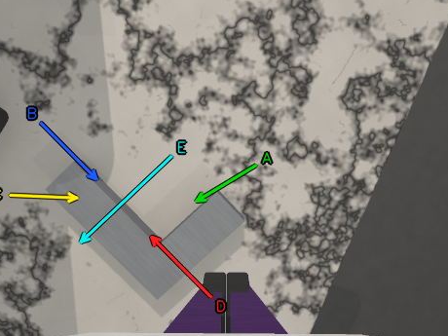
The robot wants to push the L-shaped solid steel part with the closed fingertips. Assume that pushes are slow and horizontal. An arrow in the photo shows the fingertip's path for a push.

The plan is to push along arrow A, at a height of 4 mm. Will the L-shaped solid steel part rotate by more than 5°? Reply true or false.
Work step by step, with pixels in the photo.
The push goes from (255, 165) to (196, 200).
In the photo, it goes mostly left.
The center of mass is at (147, 230).
The push's line passes through the center of mass.
Pushing left, through the center of mass, slides it with almost no turn.
Answer: false
